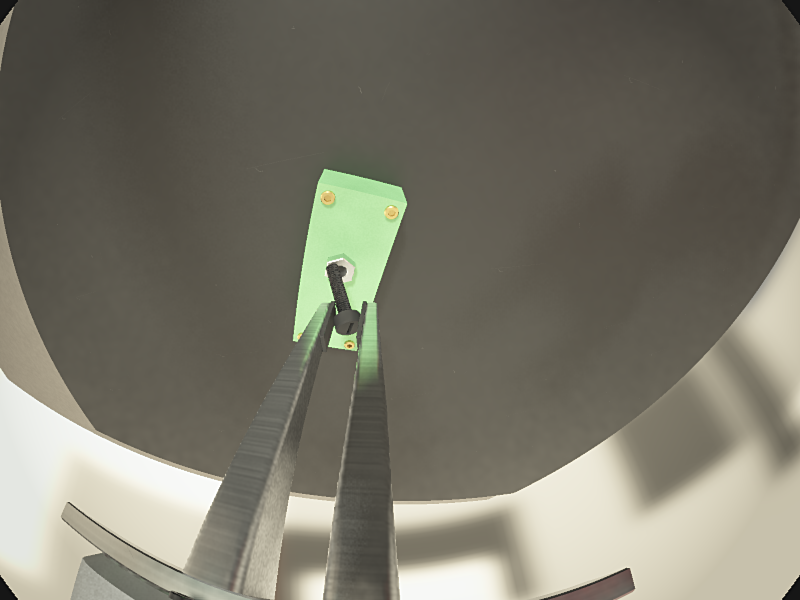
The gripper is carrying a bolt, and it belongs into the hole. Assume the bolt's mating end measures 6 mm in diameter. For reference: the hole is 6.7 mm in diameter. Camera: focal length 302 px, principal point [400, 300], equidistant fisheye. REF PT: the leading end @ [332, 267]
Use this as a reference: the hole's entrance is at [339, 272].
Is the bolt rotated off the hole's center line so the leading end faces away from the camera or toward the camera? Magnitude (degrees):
Toward, 13°
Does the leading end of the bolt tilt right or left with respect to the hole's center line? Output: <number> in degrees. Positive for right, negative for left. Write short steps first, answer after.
Leading end at [332, 267]
30 mm back along its center line: [348, 322]
If it were straight, that would be at [326, 311]
The difference has a component of 22.7 px right
At about 2.59 px/mm, that's 22.7 / 2.59 = 8.8 mm
Its back end leans asin(8.8 / 30) = 17° that way, so its leading end points left
Answer: -17
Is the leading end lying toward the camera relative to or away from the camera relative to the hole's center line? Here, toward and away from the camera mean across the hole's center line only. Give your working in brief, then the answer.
Leading end at [332, 267], hole at [339, 272]
Gap along the axis ≈ 3.1 mm
Pushed straight in, it lands at [332, 263]
Its miss has a component of 7.3 px toward the camera
Scale that way ≈ 1.8 px/mm
Offset = 7.3 / 1.8 = 4.1 mm
Answer: Toward
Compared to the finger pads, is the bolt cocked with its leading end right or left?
Left
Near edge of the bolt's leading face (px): [333, 263]
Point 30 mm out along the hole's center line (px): [336, 314]
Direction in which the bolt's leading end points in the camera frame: [-0.34, -0.78, 0.53]
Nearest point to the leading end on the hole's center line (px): [339, 275]
